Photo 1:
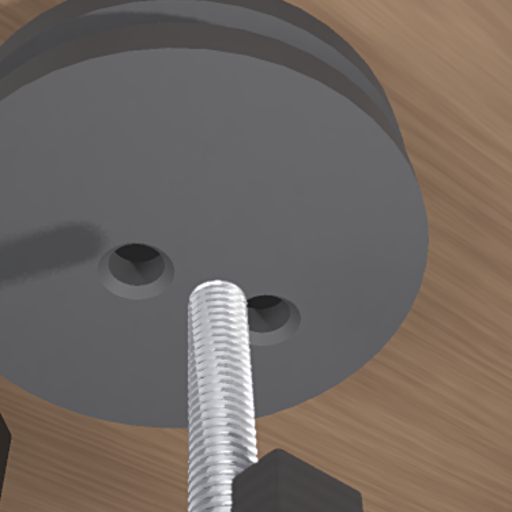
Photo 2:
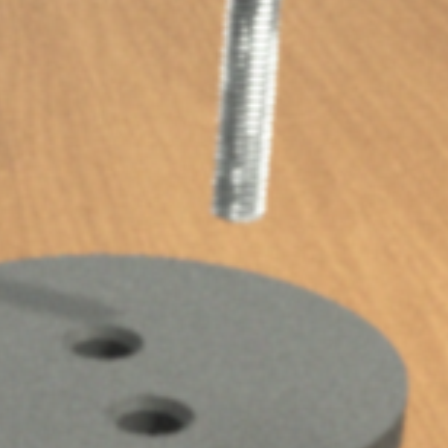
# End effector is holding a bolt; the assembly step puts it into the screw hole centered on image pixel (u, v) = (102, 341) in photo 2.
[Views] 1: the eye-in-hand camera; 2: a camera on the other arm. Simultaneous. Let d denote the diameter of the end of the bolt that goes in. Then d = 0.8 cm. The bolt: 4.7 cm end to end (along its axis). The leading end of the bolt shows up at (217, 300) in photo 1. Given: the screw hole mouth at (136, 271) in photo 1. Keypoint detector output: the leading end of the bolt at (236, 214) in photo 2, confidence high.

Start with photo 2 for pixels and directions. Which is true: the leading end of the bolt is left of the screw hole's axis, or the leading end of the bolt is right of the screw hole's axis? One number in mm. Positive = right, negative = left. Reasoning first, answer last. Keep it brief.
Tip at (236, 214), screw hole at (102, 341)
Gap along the axis ≈ 21.3 mm
Pushed straight in, it lands at (226, 344)
Its miss has a component of 123.9 px right
Scale that way ≈ 6.67 px/mm
Offset = 123.9 / 6.67 = 18.6 mm
=> 18.6
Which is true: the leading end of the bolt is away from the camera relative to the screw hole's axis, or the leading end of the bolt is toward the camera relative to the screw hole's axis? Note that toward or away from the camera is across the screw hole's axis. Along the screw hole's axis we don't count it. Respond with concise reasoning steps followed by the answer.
Photo 2: tip at (236, 214), screw hole at (102, 341)
Photo 1: tip at (217, 300), screw hole at (136, 271)
Let g be the gap along the axis, d the offset away from photo 2's camera, and s the offset to the right in photo 2
s ≈ 18.6 mm
In photo 2 it looks 19.8 mm out along the axis: 0.91 g + 0.42 d - 0.01 s = 19.8
In photo 1 it looks 3.3 mm out along the axis: 0.67 g - 0.5 d - 0.55 s = 3.3
Solving: g = 21.3 mm, d = 1.5 mm
=> Away
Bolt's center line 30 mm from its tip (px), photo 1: (223, 488)
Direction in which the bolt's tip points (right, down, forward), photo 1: [-0.03, -0.64, 0.77]
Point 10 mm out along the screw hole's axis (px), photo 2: (105, 280)
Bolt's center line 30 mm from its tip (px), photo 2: (252, 17)
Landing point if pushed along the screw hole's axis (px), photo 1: (212, 204)
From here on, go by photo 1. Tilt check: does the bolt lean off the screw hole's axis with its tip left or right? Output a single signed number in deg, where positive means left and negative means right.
0
